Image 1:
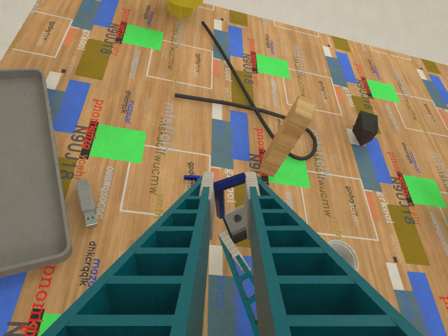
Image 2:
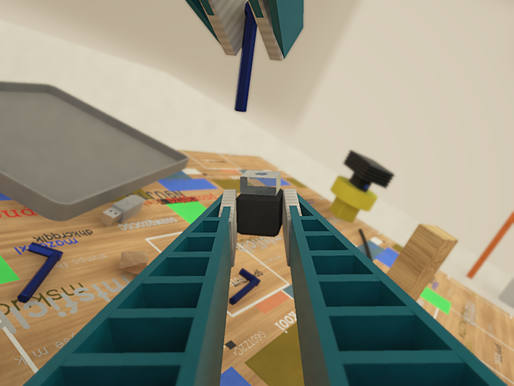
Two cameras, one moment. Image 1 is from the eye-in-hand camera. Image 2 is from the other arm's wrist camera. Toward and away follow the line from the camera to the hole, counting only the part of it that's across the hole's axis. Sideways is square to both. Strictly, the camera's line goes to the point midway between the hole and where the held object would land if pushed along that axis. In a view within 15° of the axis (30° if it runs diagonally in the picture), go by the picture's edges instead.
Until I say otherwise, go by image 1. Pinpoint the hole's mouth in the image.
(237, 218)
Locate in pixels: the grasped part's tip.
(220, 214)
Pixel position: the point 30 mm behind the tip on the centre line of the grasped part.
(219, 191)
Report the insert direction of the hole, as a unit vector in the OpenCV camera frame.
[0.14, 0.43, 0.89]
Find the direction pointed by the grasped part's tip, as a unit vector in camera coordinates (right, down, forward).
[0.02, 0.48, 0.88]
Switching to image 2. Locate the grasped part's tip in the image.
(240, 111)
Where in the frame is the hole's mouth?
(261, 173)
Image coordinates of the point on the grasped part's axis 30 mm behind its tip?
(250, 27)
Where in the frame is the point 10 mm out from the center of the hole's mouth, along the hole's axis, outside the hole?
(261, 148)
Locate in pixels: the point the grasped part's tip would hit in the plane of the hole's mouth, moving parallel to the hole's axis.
(240, 174)
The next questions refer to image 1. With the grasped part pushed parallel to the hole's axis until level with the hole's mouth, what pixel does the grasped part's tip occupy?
(226, 227)
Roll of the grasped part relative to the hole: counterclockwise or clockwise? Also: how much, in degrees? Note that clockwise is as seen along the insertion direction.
Hard to tell from this view: probably between 21.0° clockwise and 10.0° counterclockwise. I'd look again from closer, or from another side.
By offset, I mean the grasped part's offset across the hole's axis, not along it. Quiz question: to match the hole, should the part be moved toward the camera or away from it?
Away from it
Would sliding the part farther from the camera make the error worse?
No
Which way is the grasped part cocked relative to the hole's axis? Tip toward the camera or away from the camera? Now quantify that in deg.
Toward, 0.4°
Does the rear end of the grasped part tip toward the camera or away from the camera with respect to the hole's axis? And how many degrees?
Away, 0.4°
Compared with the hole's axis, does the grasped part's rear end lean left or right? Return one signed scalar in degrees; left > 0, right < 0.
-7.4
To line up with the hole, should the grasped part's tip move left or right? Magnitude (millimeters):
Right, 8.0 mm
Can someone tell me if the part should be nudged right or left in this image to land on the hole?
It should be nudged right.
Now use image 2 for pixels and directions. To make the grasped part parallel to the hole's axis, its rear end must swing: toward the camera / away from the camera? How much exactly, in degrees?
Away, 1.2°
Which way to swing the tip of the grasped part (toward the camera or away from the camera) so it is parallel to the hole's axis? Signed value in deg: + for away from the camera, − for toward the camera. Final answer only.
-1.2
